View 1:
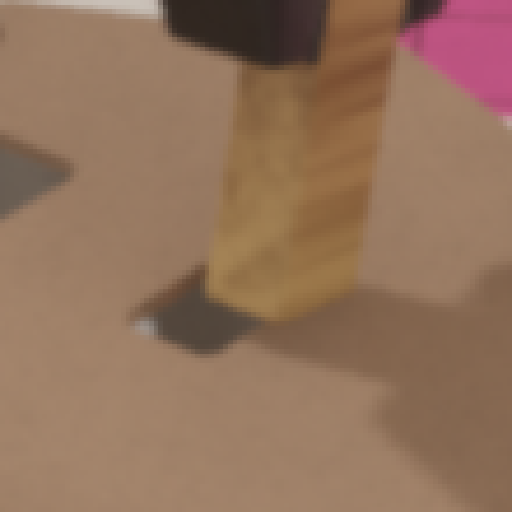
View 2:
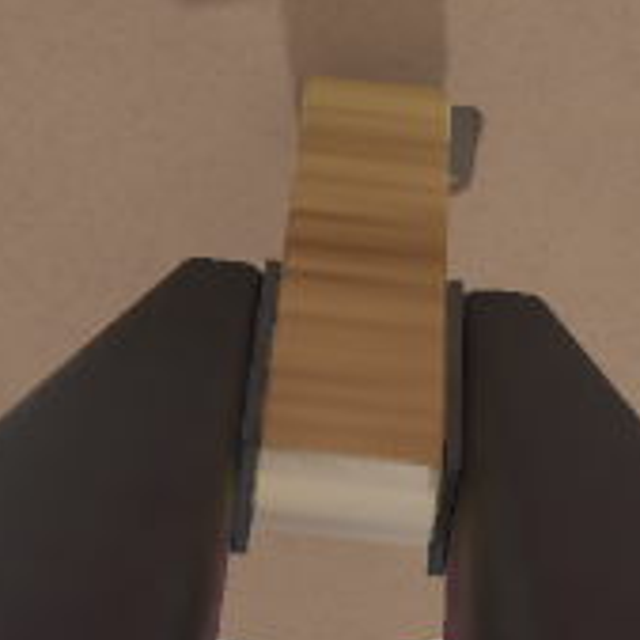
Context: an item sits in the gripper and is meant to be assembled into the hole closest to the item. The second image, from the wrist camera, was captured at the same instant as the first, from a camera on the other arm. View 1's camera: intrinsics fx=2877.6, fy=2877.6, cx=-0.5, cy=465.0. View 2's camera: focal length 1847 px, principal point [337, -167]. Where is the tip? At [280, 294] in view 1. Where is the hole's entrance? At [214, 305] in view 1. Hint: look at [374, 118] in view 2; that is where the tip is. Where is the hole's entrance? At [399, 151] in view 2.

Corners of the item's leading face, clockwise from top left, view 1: [201, 296], [281, 263], [358, 291], [280, 326]
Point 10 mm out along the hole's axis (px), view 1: [215, 210]
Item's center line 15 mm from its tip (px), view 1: [305, 138]
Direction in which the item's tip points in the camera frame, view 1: [-0.10, 0.90, 0.43]
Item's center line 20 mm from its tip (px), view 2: [362, 270]
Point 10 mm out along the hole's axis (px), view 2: [419, 224]
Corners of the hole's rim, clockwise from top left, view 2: [328, 106], [486, 108], [467, 195], [313, 194]
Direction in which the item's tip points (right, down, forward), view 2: [0.07, -0.48, 0.87]
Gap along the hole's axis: 1.5 mm
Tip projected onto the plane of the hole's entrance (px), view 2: [371, 108]
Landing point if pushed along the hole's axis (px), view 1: [280, 307]

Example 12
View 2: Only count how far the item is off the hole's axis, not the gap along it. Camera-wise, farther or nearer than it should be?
Nearer

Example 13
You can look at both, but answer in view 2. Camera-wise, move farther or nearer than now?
Farther

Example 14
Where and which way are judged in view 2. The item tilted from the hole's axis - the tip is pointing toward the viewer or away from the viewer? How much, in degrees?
Away, 4.0°

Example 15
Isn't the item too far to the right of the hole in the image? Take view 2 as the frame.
No

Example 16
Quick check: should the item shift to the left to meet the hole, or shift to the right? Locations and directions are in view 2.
It should shift to the right.

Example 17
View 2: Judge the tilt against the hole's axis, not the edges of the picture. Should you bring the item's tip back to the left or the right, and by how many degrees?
The left, 11.6°

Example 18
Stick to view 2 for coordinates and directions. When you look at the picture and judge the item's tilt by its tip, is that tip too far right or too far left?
The tip is too far right.

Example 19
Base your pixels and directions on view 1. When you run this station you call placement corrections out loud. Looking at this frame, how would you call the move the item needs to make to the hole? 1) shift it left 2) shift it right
1

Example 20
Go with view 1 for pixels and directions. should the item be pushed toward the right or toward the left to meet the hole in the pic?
toward the left
